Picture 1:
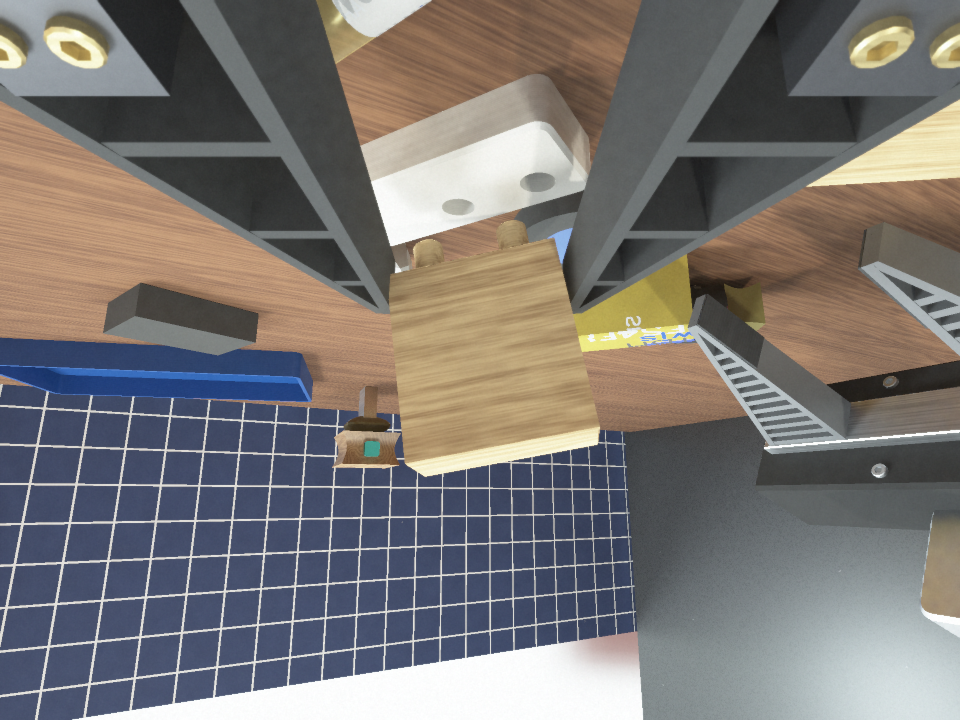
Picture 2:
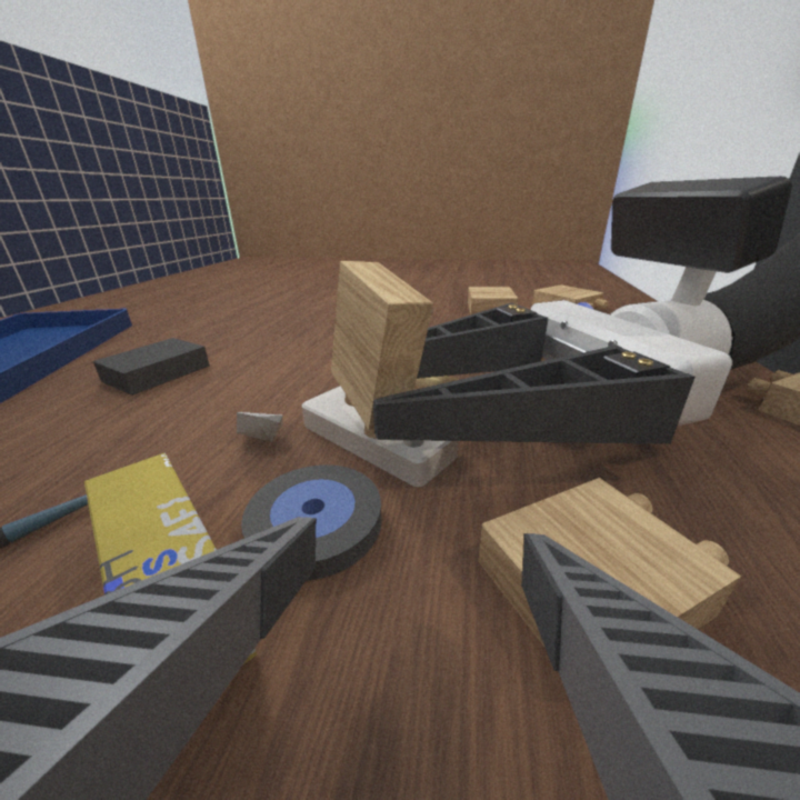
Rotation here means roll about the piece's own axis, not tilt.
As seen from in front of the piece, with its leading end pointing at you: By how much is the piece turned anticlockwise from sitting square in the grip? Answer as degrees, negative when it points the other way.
-9.9
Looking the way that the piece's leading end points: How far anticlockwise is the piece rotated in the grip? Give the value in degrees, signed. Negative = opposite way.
+9.9
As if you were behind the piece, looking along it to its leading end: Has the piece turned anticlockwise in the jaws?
Yes
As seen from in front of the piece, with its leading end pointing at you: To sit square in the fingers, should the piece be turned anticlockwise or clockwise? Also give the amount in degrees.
Anticlockwise, 9.9°
